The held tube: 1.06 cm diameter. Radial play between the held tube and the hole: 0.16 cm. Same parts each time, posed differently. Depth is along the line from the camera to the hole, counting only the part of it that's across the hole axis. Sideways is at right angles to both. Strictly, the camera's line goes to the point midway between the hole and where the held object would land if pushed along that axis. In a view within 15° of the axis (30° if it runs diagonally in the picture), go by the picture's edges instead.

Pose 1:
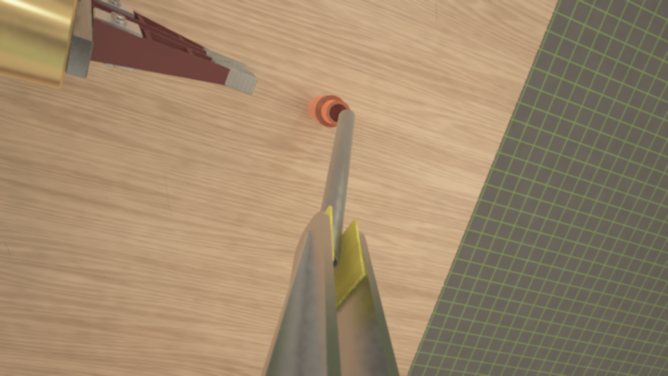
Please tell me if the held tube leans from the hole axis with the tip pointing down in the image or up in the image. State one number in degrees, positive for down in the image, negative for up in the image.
-25

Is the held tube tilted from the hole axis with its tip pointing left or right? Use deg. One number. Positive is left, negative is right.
-14

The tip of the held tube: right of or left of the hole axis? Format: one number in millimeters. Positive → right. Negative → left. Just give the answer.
-2.3

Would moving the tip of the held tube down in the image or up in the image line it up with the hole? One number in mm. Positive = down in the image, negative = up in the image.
-0.8
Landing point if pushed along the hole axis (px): (335, 114)

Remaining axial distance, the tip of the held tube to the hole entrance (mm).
Can't tell exactly from nearly end-on: roughly 34 to 61 mm. A look from the side would settle it.

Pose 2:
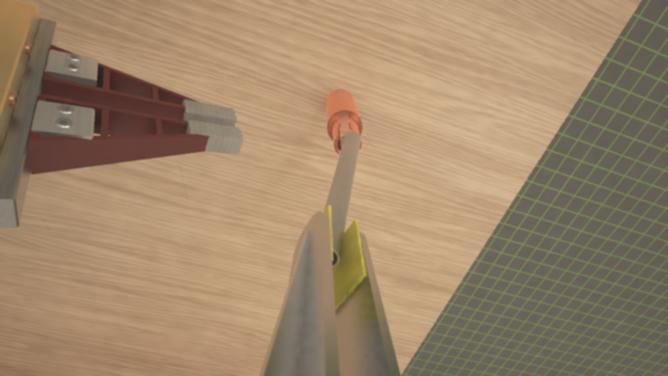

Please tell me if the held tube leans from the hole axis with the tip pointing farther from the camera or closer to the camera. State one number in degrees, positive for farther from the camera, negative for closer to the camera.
-2

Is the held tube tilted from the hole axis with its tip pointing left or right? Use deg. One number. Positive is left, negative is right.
-10

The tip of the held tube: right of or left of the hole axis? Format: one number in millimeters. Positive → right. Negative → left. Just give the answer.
3.9

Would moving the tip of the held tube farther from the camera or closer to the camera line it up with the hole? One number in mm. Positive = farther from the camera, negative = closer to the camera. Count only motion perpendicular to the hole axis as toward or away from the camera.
4.5
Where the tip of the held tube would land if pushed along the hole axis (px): (352, 137)
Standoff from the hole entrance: 3.6 mm

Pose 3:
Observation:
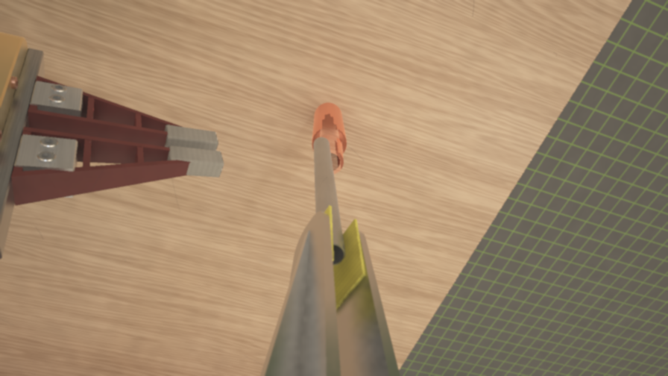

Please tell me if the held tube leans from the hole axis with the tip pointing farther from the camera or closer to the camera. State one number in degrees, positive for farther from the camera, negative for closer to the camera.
-1

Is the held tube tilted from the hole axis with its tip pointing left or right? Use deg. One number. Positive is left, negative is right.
2

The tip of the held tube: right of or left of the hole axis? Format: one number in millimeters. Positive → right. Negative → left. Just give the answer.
-5.6

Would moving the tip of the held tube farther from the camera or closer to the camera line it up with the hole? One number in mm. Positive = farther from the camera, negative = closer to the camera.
14.0
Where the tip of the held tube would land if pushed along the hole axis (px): (321, 143)
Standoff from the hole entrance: 3.3 mm

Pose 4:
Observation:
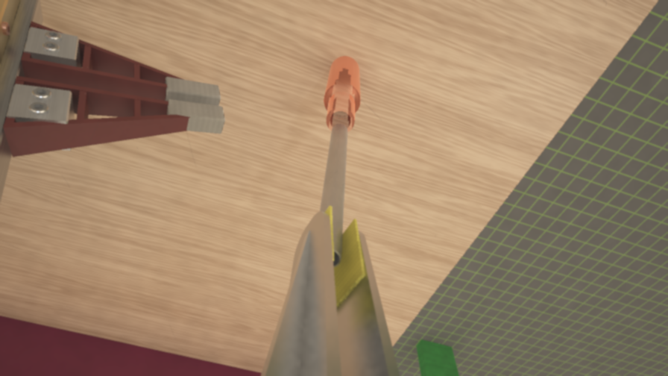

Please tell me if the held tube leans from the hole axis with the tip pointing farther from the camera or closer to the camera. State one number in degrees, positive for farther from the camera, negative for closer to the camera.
0

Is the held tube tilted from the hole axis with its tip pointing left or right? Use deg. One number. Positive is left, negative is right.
0

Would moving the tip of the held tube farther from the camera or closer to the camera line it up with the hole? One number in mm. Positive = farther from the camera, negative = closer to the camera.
-4.4
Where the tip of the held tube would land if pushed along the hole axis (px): (340, 127)
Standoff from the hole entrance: 6.5 mm

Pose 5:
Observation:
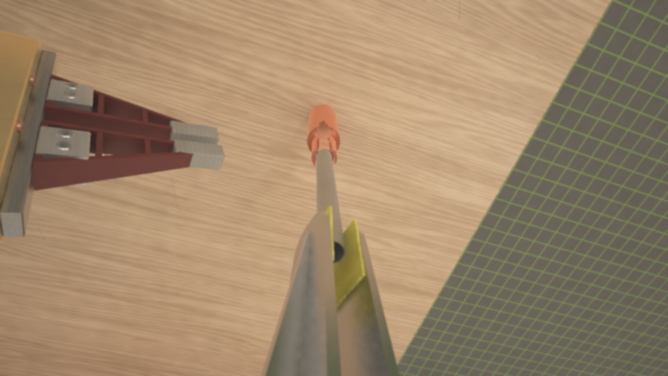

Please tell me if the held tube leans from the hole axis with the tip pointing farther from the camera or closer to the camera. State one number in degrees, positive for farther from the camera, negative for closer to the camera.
2

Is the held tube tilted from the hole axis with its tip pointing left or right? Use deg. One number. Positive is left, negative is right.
1

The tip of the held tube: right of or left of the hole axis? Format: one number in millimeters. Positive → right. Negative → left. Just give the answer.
-0.2

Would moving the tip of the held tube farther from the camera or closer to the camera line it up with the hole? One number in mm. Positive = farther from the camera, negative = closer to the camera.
7.4
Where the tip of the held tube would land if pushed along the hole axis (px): (323, 148)
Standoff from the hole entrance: 17.3 mm

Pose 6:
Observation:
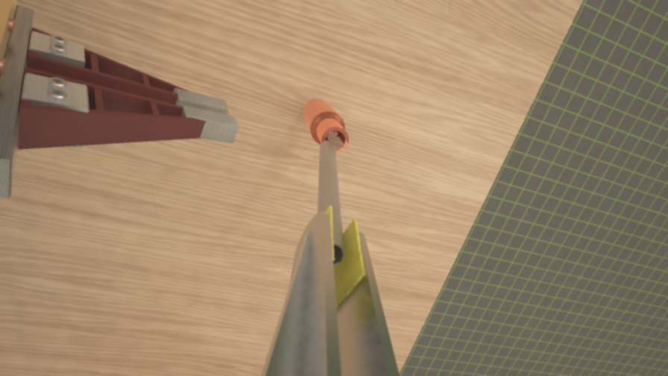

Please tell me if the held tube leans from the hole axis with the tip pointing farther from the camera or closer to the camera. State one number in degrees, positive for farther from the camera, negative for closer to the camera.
-1

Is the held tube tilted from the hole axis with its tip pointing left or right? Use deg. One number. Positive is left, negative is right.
-9

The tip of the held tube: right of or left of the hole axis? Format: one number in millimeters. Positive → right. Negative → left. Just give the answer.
-7.1

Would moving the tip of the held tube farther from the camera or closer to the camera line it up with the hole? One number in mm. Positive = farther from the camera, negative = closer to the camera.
-0.2
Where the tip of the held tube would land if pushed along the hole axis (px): (326, 146)
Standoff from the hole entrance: 4.9 mm

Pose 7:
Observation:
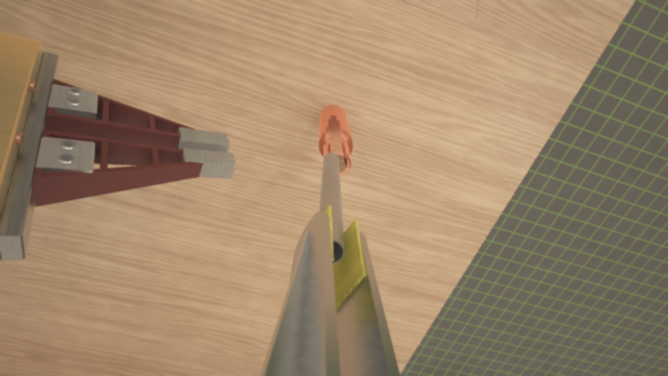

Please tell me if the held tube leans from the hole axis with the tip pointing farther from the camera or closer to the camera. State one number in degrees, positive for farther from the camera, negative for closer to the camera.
5

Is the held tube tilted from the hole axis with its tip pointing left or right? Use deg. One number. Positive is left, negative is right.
-1

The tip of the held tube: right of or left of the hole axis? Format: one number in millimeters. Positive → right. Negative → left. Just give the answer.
-4.4

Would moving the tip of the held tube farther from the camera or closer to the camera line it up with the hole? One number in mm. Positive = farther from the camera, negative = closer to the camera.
5.2
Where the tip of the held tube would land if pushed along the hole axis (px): (330, 157)
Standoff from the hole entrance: 5.2 mm

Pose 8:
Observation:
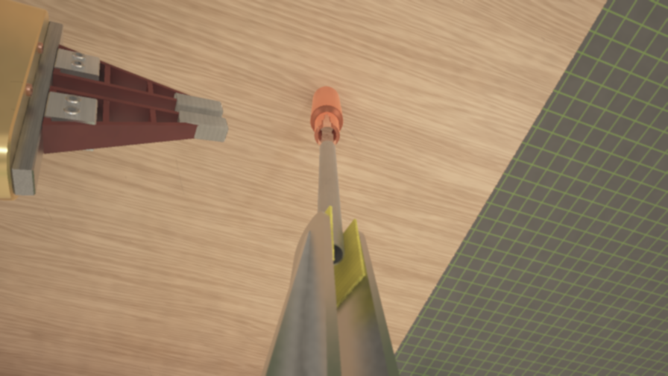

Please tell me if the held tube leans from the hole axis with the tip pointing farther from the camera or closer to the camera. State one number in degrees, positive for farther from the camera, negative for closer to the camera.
0

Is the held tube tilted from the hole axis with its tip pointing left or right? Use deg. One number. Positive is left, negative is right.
0

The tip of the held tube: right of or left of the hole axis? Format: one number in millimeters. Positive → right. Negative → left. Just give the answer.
0.0

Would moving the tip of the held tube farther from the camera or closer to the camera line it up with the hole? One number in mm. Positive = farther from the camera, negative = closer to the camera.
0.0
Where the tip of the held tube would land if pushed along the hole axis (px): (327, 135)
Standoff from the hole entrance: 26.0 mm
